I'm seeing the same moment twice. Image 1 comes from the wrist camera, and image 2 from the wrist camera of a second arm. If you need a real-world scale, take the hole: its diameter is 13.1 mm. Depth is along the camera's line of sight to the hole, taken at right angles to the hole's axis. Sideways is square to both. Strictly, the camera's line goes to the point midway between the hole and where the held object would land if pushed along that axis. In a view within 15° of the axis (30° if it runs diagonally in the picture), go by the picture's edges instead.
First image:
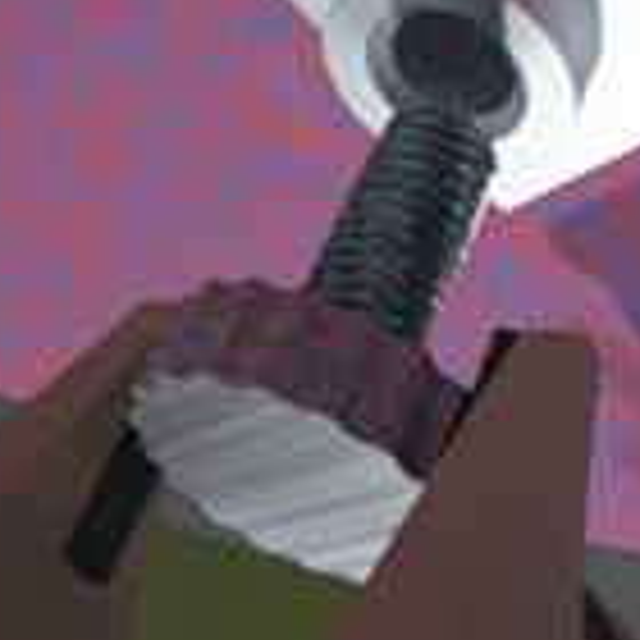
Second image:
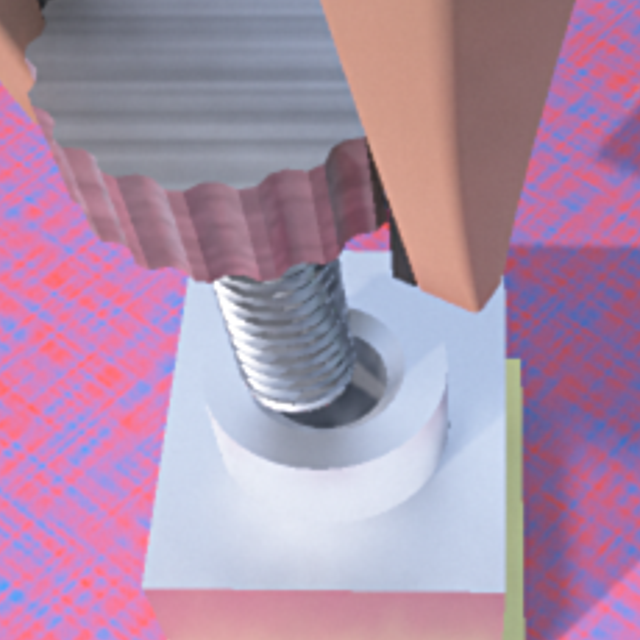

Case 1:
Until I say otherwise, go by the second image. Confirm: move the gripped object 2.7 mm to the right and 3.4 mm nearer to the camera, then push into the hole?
Not yet. That move goes the wrong way. Move the gripped object 2.7 mm to the right and 3.4 mm further from the camera. Then push it straight in.
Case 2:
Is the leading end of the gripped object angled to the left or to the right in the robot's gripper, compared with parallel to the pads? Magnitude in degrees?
Right, 1 degree
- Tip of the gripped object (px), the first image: [443, 146]
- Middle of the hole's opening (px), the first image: [445, 77]
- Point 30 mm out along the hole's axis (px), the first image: [327, 311]
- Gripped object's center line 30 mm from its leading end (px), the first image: [328, 398]
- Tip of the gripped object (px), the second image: [298, 367]
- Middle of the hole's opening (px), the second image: [325, 367]
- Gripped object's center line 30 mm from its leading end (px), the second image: [244, 140]
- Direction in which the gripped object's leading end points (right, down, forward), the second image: [0.00, 0.45, 0.89]
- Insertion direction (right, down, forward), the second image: [-0.03, 0.47, 0.88]
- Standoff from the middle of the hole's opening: 4.9 mm
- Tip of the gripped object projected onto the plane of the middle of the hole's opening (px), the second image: [304, 396]
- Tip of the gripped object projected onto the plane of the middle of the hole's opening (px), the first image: [460, 112]
